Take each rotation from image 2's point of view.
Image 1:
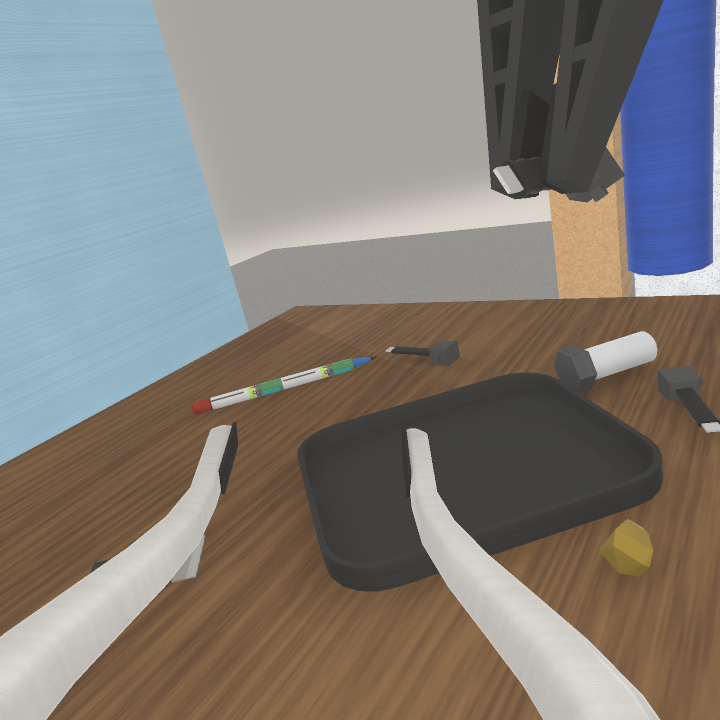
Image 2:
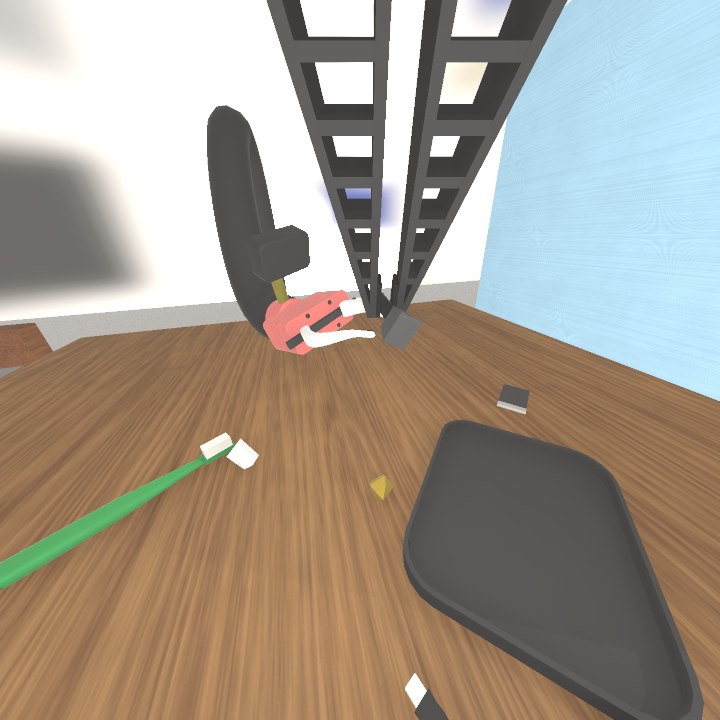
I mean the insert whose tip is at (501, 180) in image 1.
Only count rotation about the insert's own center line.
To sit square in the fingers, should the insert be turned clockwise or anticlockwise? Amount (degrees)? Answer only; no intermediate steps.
Anticlockwise, 30.3°
